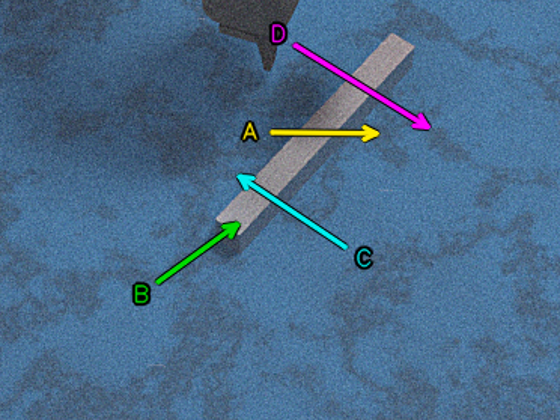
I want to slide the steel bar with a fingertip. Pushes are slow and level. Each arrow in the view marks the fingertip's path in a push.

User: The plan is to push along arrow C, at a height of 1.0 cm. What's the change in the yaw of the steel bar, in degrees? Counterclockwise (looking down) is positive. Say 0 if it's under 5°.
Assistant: -20

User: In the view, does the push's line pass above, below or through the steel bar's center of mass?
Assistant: Below it

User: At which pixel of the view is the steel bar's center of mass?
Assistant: (318, 139)

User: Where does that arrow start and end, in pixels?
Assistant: From (345, 247) to (239, 176)
